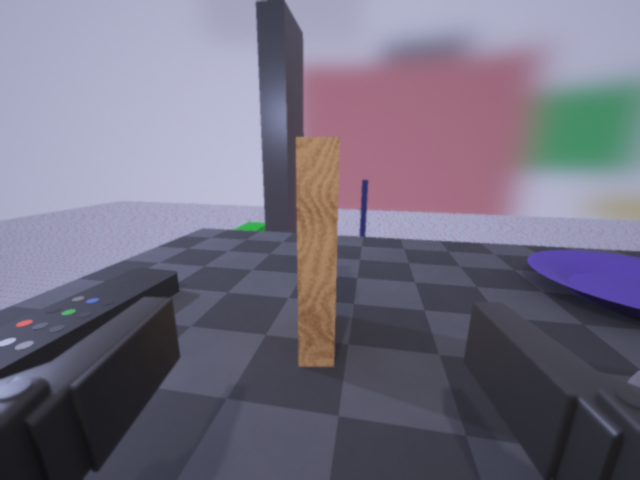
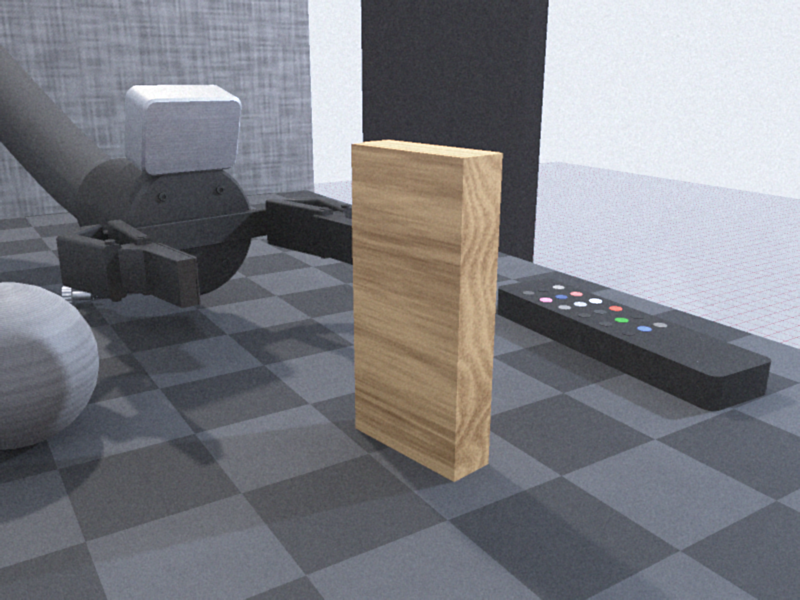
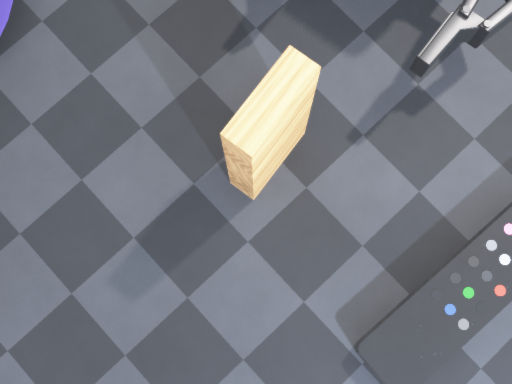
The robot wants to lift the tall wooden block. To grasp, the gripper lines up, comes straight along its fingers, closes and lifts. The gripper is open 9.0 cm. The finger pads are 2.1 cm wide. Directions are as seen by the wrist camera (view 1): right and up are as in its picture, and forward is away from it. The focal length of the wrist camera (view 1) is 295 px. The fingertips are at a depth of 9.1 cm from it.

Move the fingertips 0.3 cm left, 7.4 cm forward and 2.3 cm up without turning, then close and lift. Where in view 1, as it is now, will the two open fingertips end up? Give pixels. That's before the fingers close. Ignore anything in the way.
(235, 247) and (395, 249)

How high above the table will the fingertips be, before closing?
6.3 cm

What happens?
It's held firmly, and lifts cleanly.

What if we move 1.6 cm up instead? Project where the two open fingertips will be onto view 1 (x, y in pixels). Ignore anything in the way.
(177, 277) and (467, 281)

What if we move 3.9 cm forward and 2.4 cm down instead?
(219, 356) and (423, 360)
